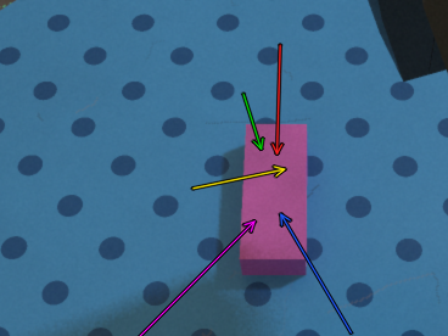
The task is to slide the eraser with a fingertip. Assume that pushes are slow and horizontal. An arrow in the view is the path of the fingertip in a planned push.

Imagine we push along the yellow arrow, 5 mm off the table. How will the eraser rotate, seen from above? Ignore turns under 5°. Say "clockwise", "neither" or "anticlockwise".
clockwise
